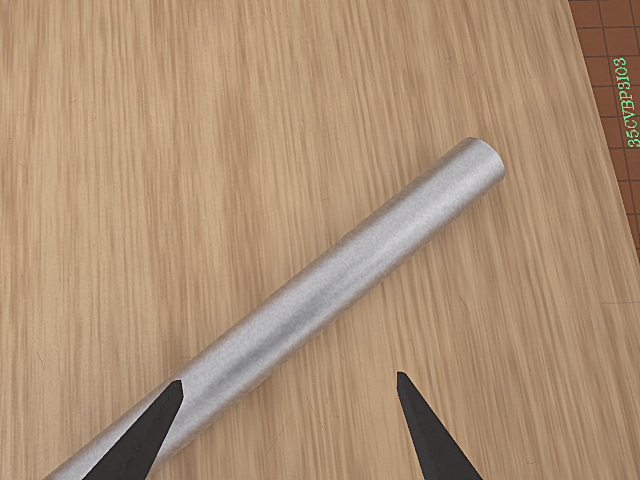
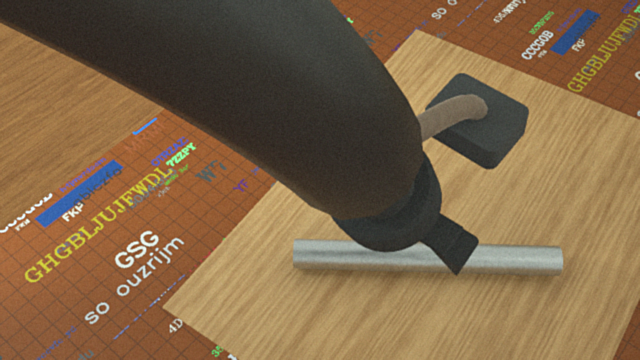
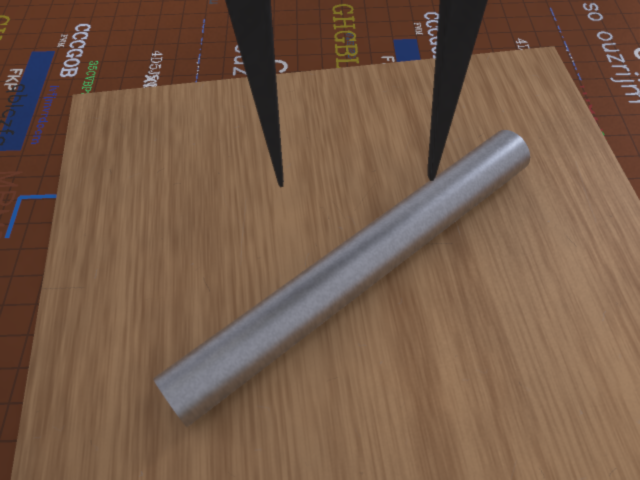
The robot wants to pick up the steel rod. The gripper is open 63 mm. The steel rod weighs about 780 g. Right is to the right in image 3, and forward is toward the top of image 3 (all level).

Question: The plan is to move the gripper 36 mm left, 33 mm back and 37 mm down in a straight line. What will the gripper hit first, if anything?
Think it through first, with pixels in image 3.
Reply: Path of the gripper's tip: (356, 180) to (278, 288)
Height above the table: 50 mm to 13 mm
After 42 mm, a finger hits the steel rod at (371, 249).
Answer: The steel rod
